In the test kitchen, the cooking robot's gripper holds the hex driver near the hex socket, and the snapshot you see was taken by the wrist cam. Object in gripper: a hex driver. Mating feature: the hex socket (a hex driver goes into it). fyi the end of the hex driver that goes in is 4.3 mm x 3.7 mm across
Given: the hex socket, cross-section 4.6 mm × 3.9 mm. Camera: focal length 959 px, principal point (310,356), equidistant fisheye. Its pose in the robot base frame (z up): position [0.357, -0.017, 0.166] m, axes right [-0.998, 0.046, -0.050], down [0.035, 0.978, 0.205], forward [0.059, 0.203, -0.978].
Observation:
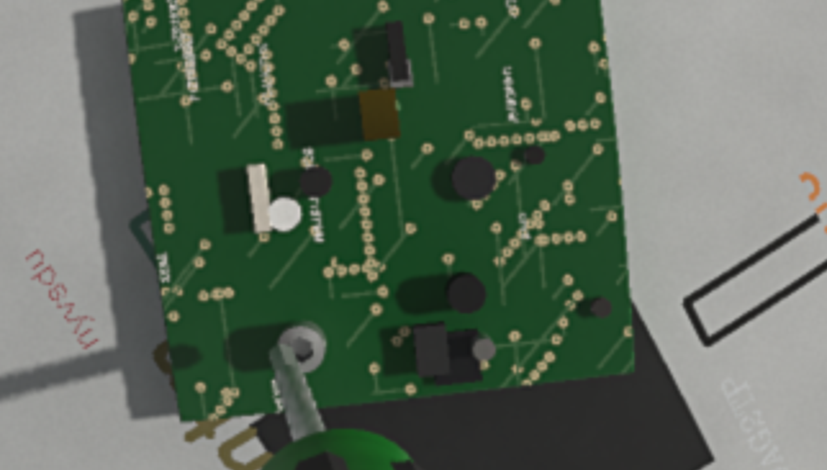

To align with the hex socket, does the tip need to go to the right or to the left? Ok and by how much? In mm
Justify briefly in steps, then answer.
Tip at (281,355), hex socket at (300,350)
Gap along the axis ≈ 4.4 mm
Pushed straight in, it lands at (283,349)
Its miss has a component of 17.1 px to the left
Scale that way ≈ 6.14 px/mm
Offset = 17.1 / 6.14 = 2.8 mm
Answer: right, 2.8 mm
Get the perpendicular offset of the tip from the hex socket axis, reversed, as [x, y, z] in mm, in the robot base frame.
[-2.8, 0.2, 0.0]
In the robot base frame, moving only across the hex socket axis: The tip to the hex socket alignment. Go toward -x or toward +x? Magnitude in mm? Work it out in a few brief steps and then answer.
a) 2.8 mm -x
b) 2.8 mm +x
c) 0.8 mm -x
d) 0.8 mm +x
Move to the right ≈ 2.8 mm, along [-1.00, 0.05, 0.00]
Move toward the bottom of the picture ≈ 0.1 mm, along [0.05, 1.00, 0.00]
x: 2.8 × -1.0 + 0.1 × 0.05 = -2.8 mm
Answer: a
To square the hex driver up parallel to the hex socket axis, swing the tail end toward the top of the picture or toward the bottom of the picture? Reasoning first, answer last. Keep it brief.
Tip at (281,355)
30 mm back along its center line: (308,432)
If it were straight, that would be at (262,402)
The difference has a component of 31.4 px toward the bottom of the picture
At about 7.5 px/mm, that's 31.4 / 7.5 = 4.2 mm
Its tail end leans asin(4.2 / 30) = 8° that way, so its tip points toward the top of the picture
Answer: up
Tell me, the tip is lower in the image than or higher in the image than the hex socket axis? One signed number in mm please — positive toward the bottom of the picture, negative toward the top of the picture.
-0.1
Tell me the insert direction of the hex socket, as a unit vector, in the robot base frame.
[0.00, 0.00, -1.00]
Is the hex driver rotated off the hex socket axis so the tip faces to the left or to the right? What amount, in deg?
left, 11°
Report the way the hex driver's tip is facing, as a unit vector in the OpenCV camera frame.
[-0.14, -0.34, 0.93]
